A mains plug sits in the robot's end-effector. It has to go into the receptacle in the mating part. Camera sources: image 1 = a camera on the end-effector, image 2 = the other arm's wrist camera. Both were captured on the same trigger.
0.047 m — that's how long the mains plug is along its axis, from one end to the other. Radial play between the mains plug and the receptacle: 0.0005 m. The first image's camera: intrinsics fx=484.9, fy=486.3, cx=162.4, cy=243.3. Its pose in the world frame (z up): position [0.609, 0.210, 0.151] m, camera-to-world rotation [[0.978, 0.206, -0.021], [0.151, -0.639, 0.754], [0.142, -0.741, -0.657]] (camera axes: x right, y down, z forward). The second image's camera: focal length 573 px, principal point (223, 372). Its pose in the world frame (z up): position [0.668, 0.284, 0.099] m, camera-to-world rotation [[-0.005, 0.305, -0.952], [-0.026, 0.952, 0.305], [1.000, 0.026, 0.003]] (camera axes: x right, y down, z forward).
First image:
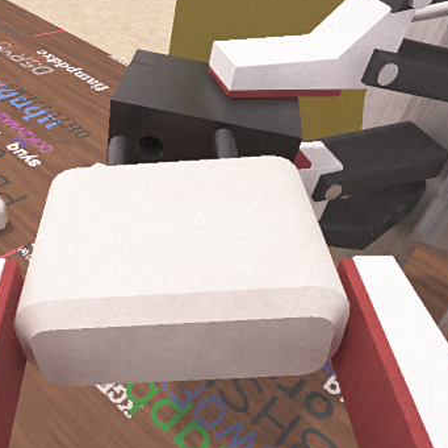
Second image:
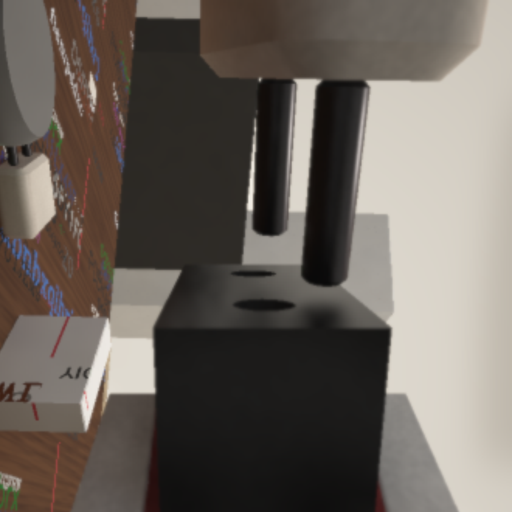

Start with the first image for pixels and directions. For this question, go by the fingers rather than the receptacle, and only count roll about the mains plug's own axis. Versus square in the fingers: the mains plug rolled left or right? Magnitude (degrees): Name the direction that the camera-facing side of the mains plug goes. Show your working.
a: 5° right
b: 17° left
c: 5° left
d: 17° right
Across its tip, its midline runs from (109, 145) to (233, 137)
Square in the fingers, that would run from (109, 141) to (233, 141)
So it's rolled about 5° left
Final answer: c
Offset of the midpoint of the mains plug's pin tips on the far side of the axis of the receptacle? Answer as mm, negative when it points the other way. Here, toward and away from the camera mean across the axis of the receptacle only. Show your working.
The first image: tip at (171, 141), receptacle at (197, 158)
The second image: tip at (292, 253), receptacle at (257, 286)
Let g be the gap along the axis, d the offset away from the first image's camera, and s the offset to the right in the first image
s ≈ -5.6 mm
In the first image it looks -2.1 mm out along the axis: 0.53 g + 0.85 d + 0.05 s = -2.1
In the second image it looks 3.6 mm out along the axis: 0.99 g - 0.16 s = 3.6
Solving: g = 2.7 mm, d = -3.8 mm
Final answer: -3.8
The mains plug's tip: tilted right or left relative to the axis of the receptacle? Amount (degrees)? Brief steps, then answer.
Tip at (171, 141)
30 mm back along its center line: (176, 251)
If it were straight, that would be at (141, 248)
The difference has a component of 35.2 px right
At about 7.11 px/mm, that's 35.2 / 7.11 = 5.0 mm
Its tail end leans asin(5.0 / 30) = 10° that way, so its tip points left
Final answer: 10° left
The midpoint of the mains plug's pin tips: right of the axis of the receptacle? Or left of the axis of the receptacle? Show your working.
Tip at (171, 141), receptacle at (197, 158)
Gap along the axis ≈ 2.7 mm
Pushed straight in, it lands at (173, 134)
Its miss has a component of 29.1 px left
Scale that way ≈ 5.18 px/mm
Offset = 29.1 / 5.18 = 5.6 mm
Final answer: Left
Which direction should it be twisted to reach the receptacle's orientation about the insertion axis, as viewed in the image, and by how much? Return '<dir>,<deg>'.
clockwise,12
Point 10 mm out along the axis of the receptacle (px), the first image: (192, 187)
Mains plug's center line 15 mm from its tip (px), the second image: (303, 101)
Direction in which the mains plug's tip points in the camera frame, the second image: [-0.01, 0.89, 0.46]
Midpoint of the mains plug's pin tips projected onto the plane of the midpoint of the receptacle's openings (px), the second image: (292, 278)
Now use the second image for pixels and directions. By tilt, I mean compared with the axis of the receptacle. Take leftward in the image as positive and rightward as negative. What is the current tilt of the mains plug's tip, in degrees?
2°
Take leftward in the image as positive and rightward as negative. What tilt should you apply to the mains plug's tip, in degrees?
-2°
